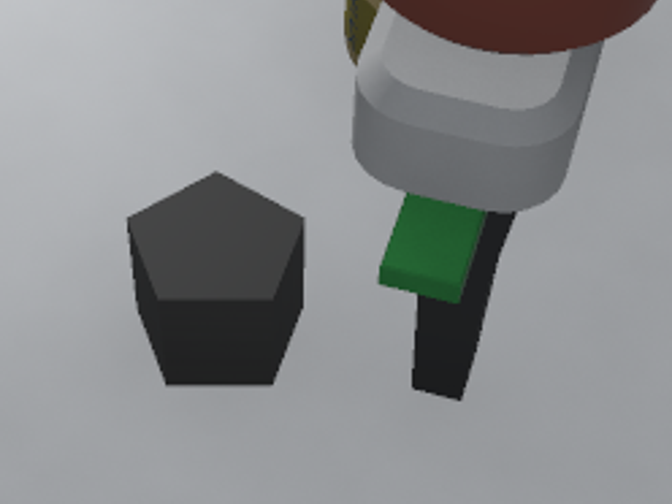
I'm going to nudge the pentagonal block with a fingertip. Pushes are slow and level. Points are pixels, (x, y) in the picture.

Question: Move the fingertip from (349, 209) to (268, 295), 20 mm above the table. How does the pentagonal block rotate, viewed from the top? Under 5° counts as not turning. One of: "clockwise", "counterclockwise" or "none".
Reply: clockwise
